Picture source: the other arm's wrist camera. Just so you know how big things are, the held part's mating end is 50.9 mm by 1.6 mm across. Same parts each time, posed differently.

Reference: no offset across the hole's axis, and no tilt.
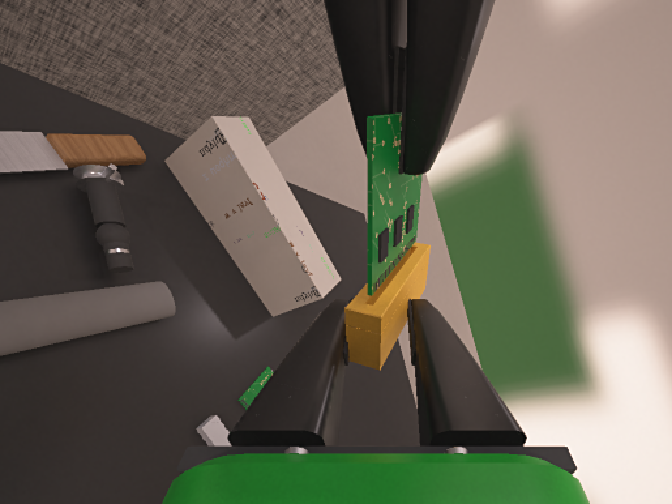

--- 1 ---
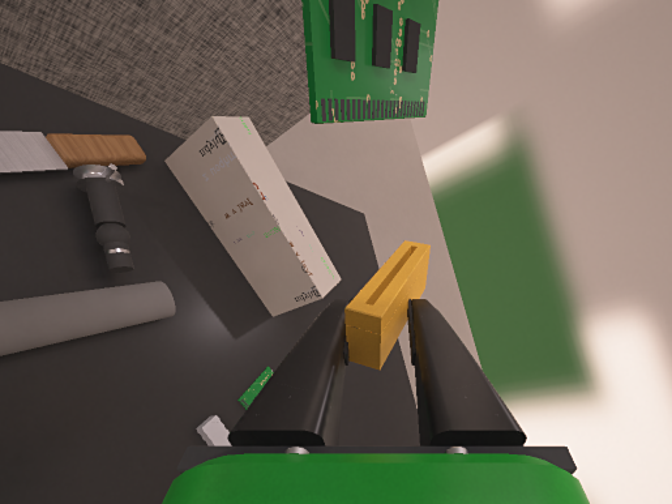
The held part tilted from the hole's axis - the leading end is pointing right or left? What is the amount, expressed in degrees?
1 deg left

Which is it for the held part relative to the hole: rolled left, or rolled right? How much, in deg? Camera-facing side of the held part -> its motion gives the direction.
9 deg left

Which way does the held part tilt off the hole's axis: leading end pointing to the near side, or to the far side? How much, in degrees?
0 deg

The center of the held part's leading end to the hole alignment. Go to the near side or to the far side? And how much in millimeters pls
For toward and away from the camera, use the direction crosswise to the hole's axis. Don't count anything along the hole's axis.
19.1 mm to the far side

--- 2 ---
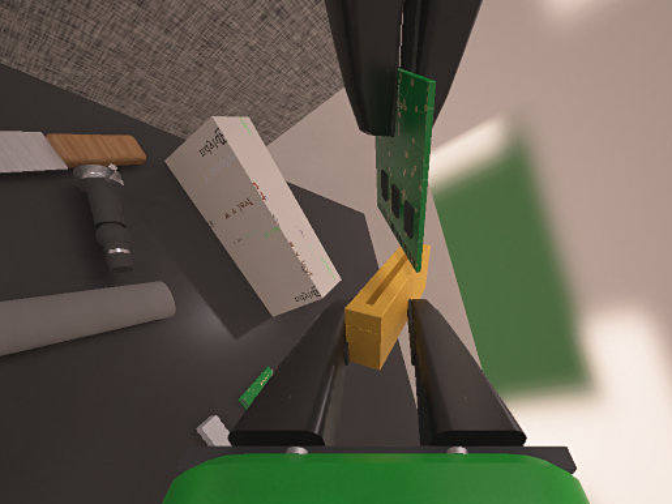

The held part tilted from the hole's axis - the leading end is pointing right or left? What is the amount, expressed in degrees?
2 deg right

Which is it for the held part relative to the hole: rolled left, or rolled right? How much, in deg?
37 deg right

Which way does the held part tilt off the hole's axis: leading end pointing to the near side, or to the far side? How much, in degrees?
8 deg to the far side

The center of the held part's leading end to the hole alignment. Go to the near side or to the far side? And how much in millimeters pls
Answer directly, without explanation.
3.4 mm to the near side

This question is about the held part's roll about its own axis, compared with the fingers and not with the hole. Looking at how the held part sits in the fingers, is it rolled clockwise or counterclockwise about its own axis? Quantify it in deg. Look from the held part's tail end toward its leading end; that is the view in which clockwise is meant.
10 deg clockwise

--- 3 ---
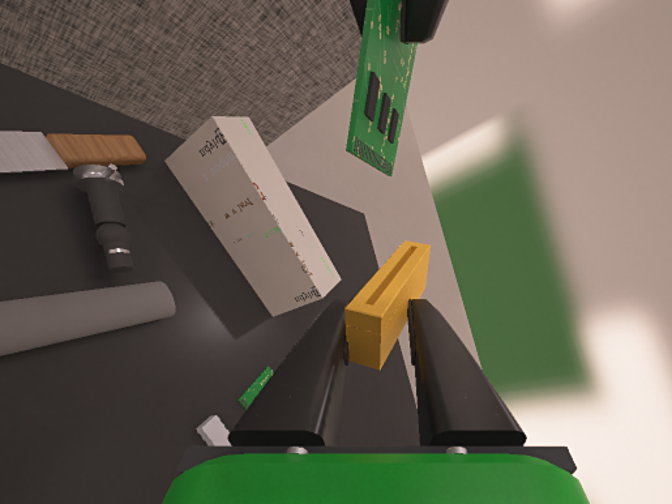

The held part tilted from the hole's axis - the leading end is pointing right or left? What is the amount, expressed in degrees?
10 deg left

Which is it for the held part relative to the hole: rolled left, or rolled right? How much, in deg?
6 deg right

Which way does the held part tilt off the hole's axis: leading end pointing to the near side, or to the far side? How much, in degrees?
16 deg to the near side

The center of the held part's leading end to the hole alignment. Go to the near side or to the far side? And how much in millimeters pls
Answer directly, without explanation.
2.9 mm to the near side

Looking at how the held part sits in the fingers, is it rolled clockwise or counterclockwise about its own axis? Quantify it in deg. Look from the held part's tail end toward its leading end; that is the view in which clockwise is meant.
1 deg counterclockwise
